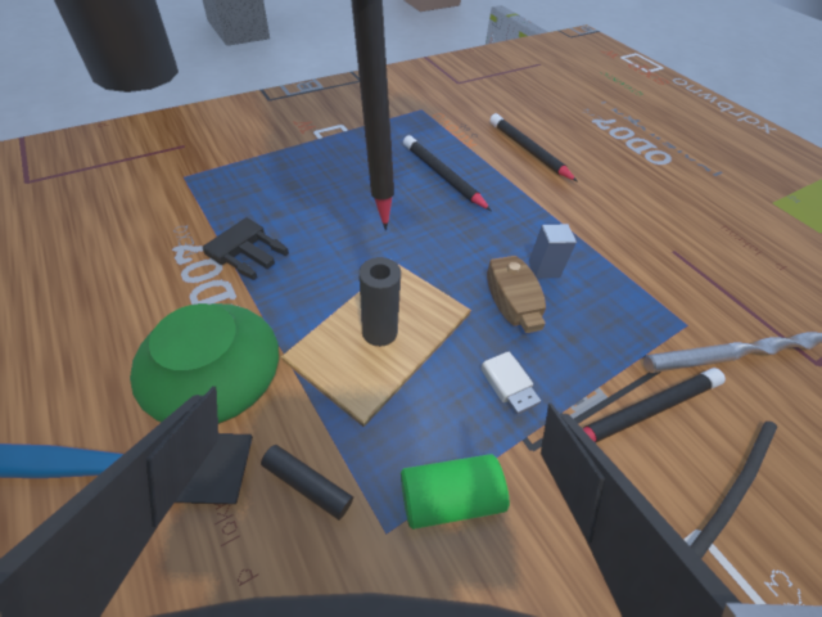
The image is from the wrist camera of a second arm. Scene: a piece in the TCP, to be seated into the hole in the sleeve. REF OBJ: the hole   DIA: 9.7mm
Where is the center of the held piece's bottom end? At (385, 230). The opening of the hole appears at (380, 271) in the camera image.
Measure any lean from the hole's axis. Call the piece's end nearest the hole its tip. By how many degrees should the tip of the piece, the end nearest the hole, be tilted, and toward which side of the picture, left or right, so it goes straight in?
5° to the left

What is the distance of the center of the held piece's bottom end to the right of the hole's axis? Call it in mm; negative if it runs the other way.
2.2

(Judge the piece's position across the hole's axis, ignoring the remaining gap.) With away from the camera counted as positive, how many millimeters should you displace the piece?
3.6 mm

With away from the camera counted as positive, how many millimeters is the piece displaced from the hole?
-3.6 mm

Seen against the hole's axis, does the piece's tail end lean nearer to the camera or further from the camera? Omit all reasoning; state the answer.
Further

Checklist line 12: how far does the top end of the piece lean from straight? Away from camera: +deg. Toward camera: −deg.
6°
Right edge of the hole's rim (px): (390, 271)
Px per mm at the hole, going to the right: 2.2
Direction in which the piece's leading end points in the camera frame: [0.03, 0.70, 0.71]
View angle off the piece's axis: 54°
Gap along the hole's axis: 28.6 mm
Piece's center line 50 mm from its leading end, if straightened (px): (387, 112)
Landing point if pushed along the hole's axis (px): (384, 277)
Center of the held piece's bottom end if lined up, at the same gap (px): (380, 224)
